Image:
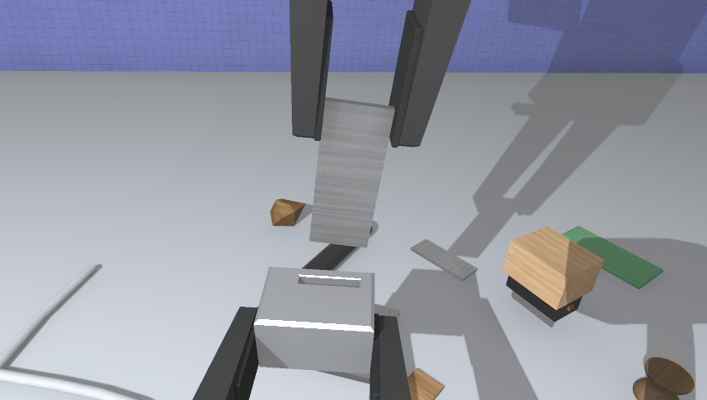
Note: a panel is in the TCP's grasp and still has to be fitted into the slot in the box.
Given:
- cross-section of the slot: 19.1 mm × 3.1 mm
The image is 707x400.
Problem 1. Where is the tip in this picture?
(338, 242)
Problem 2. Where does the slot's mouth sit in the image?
(329, 281)
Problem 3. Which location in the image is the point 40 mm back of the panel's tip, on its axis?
(355, 131)
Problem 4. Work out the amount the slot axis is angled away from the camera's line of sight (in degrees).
44 deg
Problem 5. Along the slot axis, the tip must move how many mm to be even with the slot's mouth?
8.9 mm
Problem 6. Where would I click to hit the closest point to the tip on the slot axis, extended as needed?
(330, 260)
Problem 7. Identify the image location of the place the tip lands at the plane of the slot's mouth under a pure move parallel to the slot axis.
(337, 262)
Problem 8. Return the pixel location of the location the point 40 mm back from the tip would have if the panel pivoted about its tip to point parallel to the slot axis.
(341, 130)
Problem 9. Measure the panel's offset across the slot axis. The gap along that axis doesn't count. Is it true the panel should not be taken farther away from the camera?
Yes
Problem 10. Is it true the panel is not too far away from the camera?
No
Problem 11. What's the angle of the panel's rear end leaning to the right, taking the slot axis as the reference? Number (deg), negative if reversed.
5
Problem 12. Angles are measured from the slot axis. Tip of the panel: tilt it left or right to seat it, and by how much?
Right by 5°
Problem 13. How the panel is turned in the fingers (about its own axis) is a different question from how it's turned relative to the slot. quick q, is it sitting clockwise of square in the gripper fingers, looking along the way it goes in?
yes
